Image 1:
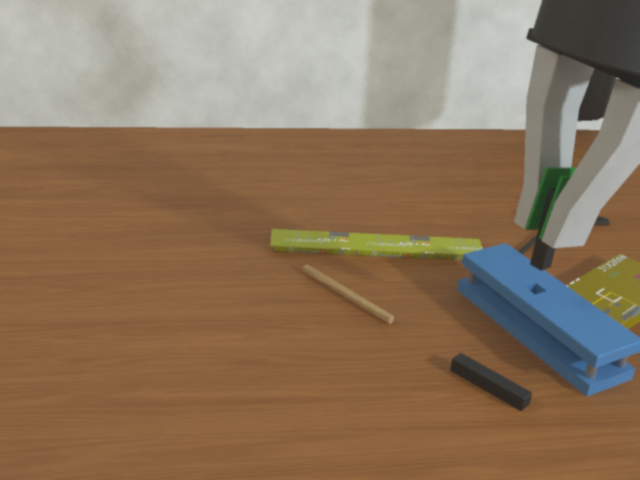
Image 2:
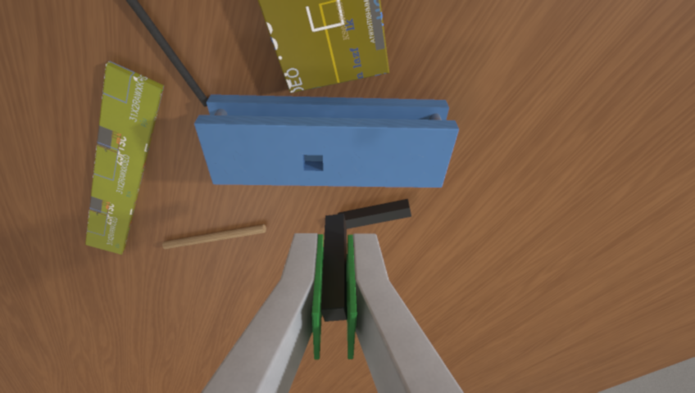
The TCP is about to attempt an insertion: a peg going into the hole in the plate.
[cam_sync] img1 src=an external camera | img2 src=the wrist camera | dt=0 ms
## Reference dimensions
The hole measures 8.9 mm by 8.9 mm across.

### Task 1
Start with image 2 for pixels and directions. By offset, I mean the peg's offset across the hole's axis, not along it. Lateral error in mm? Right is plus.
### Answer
11 mm
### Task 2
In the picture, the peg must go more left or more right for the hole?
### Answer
More left
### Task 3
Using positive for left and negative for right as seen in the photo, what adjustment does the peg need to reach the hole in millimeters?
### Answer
+11 mm
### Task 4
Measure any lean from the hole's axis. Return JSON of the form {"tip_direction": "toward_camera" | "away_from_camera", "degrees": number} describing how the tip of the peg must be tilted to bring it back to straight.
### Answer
{"tip_direction": "toward_camera", "degrees": 3}
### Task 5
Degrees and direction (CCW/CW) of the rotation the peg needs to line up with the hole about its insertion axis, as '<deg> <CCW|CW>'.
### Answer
10 CW
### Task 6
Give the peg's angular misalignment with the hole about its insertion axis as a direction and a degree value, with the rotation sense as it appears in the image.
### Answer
anticlockwise 10 deg
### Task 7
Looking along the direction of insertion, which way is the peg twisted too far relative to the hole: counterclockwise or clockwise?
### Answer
counterclockwise
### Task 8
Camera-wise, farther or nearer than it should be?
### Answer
Farther
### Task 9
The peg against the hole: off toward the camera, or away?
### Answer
away
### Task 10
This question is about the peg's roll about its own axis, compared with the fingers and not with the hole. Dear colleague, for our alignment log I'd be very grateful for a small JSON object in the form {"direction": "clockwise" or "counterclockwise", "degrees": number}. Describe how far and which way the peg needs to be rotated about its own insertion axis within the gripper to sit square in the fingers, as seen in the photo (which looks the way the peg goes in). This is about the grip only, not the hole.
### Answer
{"direction": "clockwise", "degrees": 10}
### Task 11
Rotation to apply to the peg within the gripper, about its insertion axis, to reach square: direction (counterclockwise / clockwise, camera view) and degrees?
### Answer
clockwise, 10°
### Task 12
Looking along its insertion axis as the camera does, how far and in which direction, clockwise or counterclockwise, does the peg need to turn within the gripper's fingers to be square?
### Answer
It needs to turn 10° clockwise in the fingers.
